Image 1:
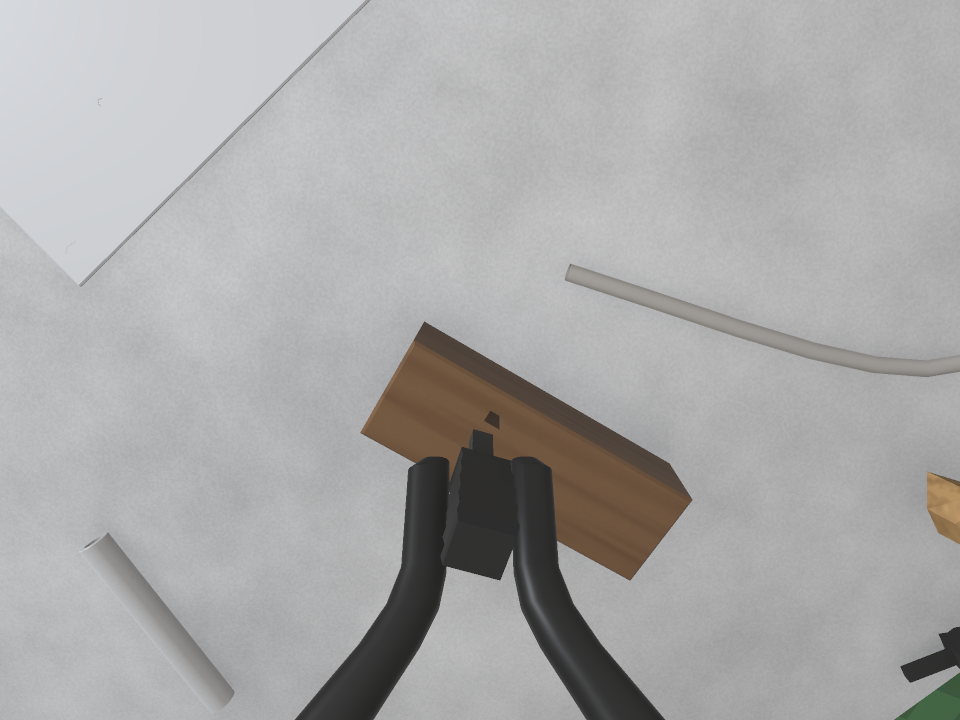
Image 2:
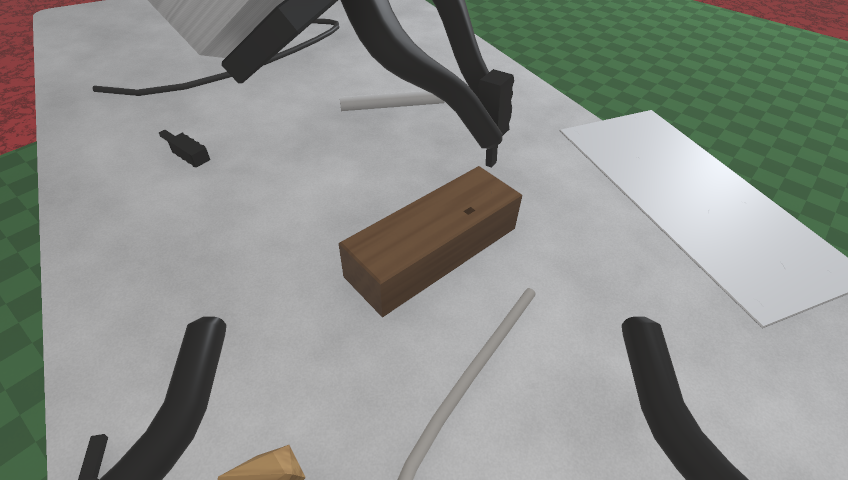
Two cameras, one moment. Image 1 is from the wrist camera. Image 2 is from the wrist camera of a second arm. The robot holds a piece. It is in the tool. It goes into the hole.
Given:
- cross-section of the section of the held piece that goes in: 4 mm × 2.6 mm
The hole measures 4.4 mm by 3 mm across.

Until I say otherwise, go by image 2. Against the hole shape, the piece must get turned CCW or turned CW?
CW

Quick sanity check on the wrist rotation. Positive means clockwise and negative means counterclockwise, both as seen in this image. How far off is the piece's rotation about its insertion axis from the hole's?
-13°

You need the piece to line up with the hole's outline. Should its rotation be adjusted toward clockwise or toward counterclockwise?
It should be adjusted toward clockwise.

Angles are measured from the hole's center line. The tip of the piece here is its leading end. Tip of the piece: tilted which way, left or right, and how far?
4° to the right

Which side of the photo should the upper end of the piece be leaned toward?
The right.

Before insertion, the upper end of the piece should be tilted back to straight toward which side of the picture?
Right

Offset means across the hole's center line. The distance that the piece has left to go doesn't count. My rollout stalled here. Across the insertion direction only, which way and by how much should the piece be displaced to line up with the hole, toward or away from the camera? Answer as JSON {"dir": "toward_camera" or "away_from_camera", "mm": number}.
{"dir": "toward_camera", "mm": 1.8}

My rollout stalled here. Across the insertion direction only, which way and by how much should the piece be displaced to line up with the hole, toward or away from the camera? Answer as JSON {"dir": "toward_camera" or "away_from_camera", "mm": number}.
{"dir": "toward_camera", "mm": 1.8}

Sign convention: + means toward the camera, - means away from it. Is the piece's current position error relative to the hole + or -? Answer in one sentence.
The error is -.

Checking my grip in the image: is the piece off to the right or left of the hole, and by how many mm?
Right, 6.0 mm

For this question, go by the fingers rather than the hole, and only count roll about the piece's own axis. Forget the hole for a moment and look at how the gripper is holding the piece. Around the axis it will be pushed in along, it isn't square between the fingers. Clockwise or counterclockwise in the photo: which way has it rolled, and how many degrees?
clockwise, 17 degrees

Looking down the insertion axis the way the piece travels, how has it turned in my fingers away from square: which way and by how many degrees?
Clockwise, 17 degrees

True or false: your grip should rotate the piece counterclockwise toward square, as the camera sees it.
True
